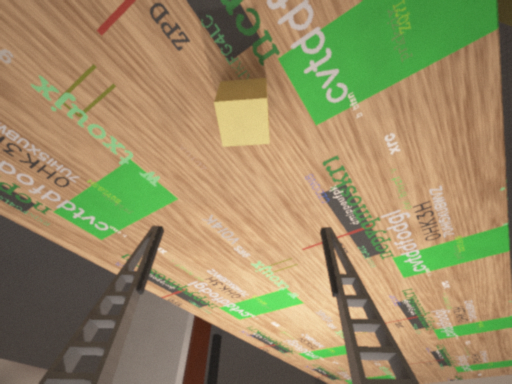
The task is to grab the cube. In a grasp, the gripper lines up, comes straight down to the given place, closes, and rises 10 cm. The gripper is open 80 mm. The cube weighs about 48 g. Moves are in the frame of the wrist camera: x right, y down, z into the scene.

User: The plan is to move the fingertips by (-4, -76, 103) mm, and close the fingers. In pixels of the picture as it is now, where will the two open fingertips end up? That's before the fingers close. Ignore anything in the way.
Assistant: (199, 127) and (288, 127)

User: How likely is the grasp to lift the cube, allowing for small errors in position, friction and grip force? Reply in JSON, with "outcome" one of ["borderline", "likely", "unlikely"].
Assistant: {"outcome": "unlikely"}

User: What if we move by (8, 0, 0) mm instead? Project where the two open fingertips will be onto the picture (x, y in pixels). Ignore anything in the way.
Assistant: (180, 227) and (336, 229)

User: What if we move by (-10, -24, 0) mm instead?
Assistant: (144, 181) and (300, 182)
